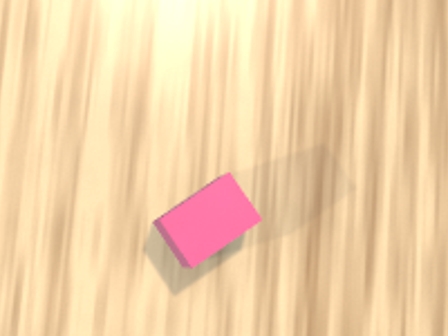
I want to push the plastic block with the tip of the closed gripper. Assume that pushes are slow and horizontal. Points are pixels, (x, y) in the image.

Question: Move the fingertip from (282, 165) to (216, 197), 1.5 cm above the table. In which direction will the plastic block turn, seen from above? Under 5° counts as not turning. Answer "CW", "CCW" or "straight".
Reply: CCW
